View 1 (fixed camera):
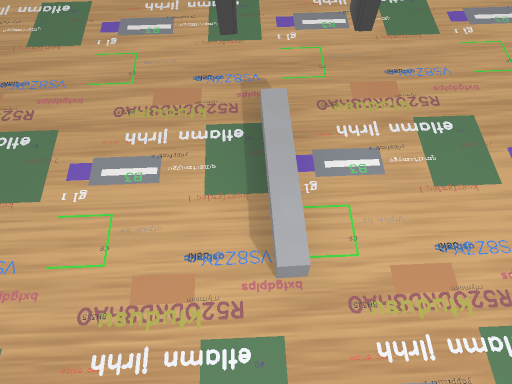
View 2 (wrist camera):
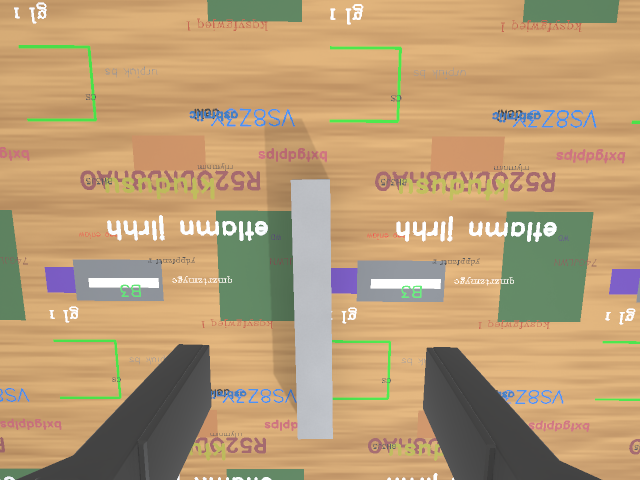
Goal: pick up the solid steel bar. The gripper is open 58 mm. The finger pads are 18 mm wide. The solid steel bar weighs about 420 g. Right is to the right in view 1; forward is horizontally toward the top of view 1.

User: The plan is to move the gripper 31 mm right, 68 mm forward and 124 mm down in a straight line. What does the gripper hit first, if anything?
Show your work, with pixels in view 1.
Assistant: Path of the gripper's tip: [294, 21] to [316, 97]
Height above the table: 116 mm to -8 mm
After 115 mm, a finger hits the solid steel bar at [275, 88].
Answer: The solid steel bar
